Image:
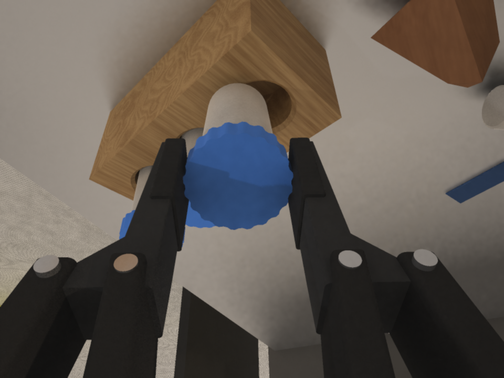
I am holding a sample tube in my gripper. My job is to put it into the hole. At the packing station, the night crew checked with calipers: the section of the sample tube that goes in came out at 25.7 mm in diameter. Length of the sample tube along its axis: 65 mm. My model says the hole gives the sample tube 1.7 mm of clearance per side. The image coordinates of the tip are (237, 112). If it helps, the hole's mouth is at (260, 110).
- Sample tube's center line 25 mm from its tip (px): (237, 133)
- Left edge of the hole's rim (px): (228, 110)
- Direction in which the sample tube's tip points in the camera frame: [-0.04, -0.50, 0.87]
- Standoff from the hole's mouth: 8.0 mm
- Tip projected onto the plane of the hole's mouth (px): (237, 100)
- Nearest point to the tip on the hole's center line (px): (260, 121)
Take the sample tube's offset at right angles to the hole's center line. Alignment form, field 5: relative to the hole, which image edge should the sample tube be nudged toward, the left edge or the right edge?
Right edge
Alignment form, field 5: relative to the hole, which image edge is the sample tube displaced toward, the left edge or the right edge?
Left edge
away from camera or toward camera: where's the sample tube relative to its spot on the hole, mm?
toward camera, 5.8 mm
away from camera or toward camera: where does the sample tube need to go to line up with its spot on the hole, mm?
away from camera, 5.8 mm
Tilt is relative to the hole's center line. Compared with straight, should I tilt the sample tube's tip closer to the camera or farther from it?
Closer to the camera.
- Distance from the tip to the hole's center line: 11.7 mm
